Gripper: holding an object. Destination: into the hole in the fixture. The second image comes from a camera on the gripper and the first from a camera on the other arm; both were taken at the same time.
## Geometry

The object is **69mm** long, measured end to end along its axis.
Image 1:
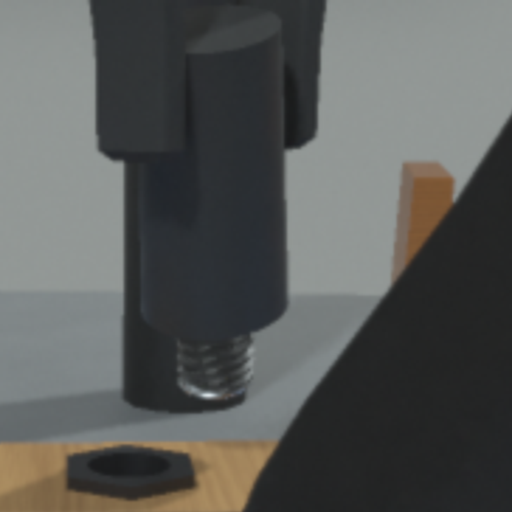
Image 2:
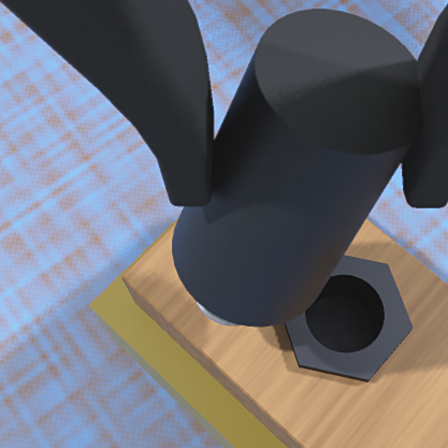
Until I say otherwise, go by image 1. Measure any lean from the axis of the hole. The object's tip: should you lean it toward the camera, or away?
toward
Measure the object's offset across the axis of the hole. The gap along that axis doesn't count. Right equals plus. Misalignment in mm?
17.4 mm
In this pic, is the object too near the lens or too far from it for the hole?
Too far
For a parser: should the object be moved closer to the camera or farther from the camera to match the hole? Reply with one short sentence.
It should be moved closer to the camera.
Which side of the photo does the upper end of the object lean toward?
The left.
